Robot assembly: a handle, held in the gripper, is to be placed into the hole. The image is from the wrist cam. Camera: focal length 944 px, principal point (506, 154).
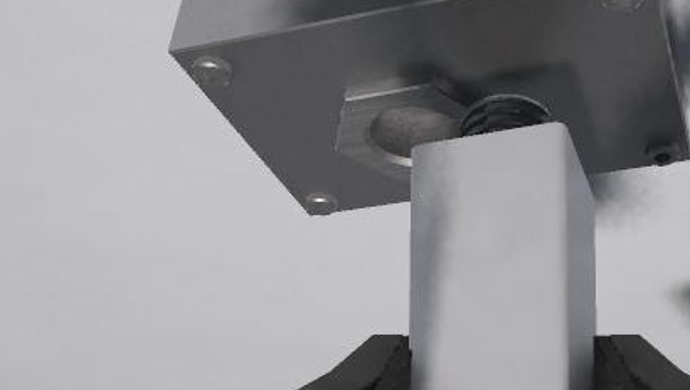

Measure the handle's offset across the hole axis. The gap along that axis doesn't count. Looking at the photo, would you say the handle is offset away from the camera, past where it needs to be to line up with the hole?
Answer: No
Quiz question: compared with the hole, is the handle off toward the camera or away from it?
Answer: Toward it
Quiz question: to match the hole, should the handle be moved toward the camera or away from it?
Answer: Away from it
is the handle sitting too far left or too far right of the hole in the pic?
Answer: too far right
